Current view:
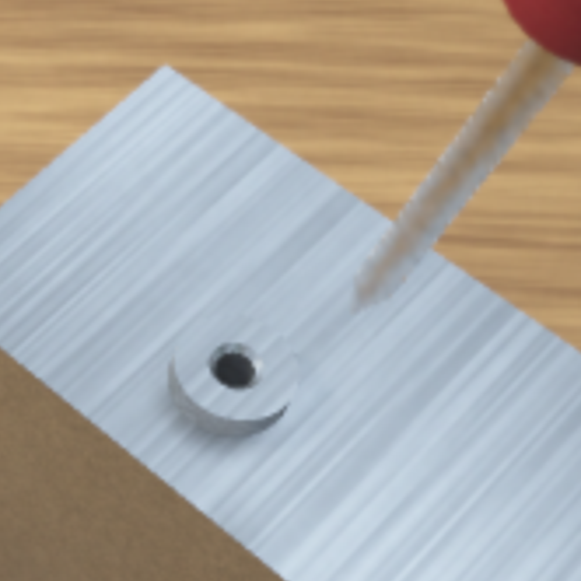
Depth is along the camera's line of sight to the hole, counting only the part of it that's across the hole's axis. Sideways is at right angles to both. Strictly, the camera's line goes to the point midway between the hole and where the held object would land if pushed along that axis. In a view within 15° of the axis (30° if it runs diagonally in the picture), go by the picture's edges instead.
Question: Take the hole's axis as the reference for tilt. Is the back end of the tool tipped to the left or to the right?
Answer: right

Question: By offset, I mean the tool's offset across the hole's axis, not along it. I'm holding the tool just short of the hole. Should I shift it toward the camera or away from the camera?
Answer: I should shift it away from the camera.

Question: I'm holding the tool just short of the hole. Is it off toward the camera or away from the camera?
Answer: It's off toward the camera.

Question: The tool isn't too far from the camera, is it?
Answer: No, it isn't.

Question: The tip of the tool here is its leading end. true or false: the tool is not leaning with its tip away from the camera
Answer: false

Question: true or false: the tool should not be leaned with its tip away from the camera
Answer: true

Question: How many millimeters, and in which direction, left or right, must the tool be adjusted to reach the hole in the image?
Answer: 7 mm, left

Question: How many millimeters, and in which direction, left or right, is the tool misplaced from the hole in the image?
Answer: 7 mm, right

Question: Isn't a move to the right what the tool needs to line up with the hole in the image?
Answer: No
